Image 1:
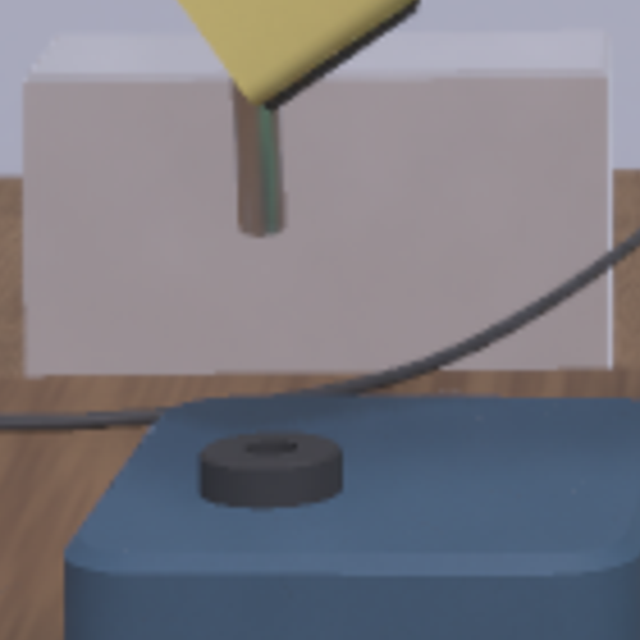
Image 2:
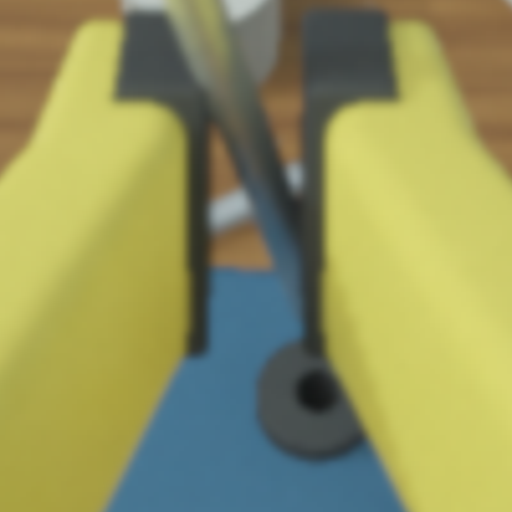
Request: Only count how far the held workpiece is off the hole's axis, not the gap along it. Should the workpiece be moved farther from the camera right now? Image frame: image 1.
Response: Yes
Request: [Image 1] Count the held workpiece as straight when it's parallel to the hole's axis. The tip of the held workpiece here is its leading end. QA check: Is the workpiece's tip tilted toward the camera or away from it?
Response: The tip is tilted 11° away from the camera.
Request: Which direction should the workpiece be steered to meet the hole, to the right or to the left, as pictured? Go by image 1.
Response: It should be steered to the right.
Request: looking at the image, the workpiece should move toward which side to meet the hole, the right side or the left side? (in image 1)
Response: the right side
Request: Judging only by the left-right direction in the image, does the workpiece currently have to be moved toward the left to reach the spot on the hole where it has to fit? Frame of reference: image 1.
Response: No
